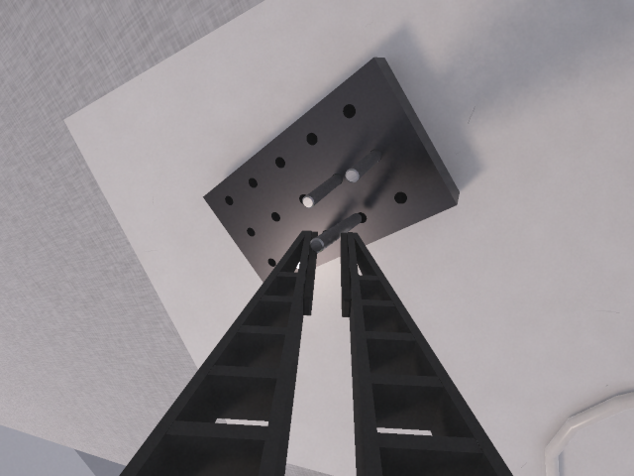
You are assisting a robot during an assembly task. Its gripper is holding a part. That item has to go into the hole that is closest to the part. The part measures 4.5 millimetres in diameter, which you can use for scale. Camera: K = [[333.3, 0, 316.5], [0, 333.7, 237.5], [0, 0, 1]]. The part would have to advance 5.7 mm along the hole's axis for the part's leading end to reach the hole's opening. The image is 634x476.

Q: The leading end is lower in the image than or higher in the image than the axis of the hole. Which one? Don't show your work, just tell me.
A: Higher

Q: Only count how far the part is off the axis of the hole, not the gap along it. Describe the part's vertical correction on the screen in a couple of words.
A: Move it down

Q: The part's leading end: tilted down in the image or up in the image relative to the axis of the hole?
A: Down

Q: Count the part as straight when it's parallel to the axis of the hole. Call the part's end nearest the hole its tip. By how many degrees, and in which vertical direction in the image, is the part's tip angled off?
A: 11° down

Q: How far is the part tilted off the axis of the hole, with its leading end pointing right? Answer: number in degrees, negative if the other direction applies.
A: -1

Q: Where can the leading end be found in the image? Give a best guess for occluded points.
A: (356, 218)

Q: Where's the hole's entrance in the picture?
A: (361, 217)

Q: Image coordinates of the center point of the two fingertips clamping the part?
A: (329, 239)

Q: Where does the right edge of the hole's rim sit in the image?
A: (366, 218)

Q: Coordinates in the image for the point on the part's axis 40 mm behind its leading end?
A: (318, 244)

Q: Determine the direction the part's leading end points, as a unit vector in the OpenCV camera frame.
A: [0.39, -0.24, 0.89]

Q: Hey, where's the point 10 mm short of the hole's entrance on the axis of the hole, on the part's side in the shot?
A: (353, 227)

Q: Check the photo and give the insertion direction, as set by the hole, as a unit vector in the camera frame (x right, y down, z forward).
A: [0.41, -0.43, 0.81]

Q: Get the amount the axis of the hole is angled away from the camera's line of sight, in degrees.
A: 29°

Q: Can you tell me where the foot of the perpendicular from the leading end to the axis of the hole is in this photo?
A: (356, 223)
